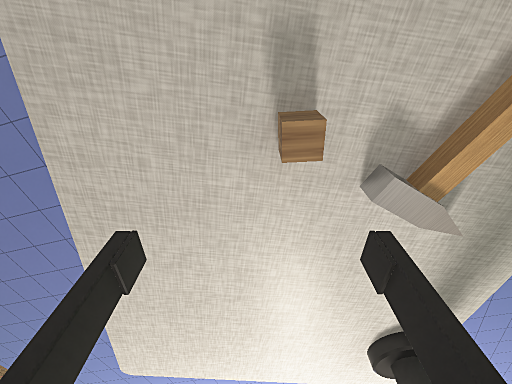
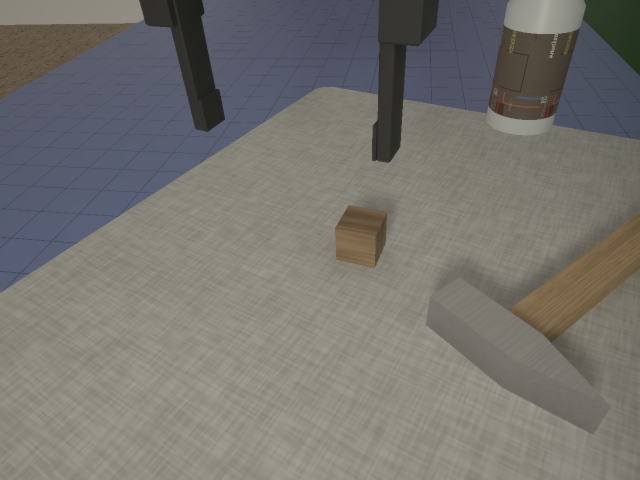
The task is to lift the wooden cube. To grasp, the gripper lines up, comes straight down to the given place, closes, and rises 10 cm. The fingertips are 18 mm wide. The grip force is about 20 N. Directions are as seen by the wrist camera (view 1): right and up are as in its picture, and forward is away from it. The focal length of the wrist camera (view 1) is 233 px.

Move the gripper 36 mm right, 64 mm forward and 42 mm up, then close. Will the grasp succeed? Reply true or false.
false

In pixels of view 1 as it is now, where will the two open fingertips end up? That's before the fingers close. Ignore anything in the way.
[237, 166] and [372, 166]
